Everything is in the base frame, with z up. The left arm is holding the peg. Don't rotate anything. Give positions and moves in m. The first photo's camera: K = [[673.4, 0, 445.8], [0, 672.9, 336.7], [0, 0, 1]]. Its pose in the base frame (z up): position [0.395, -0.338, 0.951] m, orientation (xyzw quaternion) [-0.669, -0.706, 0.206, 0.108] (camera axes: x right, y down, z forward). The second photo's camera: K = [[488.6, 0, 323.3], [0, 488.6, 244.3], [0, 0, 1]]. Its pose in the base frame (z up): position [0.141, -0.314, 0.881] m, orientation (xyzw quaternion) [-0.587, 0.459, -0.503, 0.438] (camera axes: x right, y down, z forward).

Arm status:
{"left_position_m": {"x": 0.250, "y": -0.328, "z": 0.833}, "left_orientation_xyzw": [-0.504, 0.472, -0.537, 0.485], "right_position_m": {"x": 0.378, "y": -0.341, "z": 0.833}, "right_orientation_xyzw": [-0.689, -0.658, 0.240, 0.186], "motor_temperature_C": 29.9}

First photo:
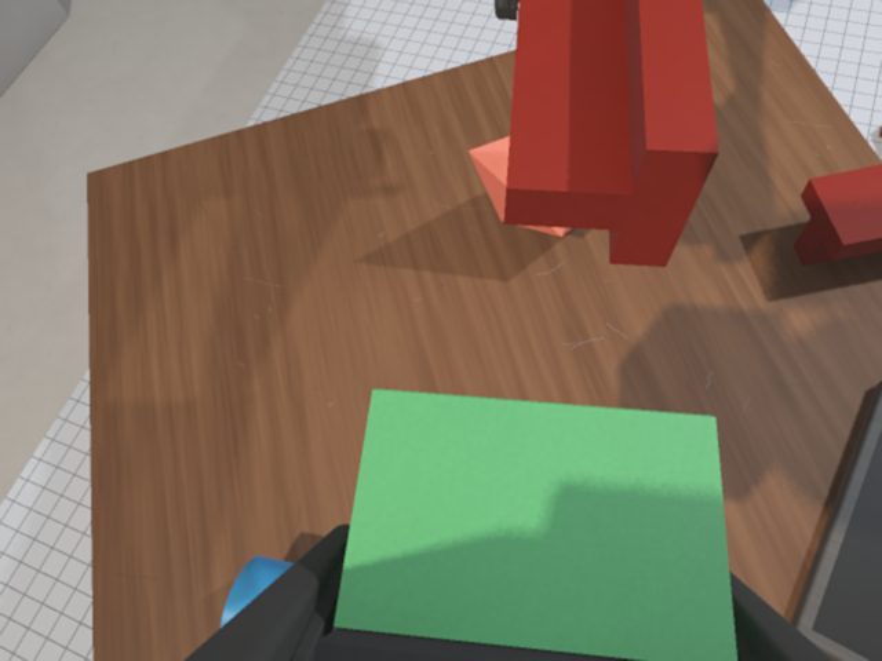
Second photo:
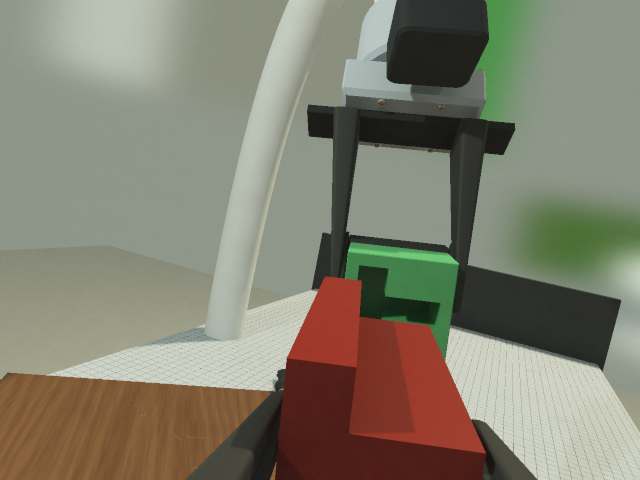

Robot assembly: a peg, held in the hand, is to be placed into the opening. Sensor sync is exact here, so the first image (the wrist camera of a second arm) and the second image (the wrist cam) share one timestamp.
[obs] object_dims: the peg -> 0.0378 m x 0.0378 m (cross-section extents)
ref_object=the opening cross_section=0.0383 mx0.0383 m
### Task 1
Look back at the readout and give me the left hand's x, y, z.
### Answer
{"x": 0.250, "y": -0.328, "z": 0.833}
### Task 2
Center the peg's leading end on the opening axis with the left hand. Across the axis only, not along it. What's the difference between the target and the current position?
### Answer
{"x": 0.000, "y": -0.012, "z": -0.003}
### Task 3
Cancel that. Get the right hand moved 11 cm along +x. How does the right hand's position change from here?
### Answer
{"x": 0.110, "y": 0.000, "z": 0.000}
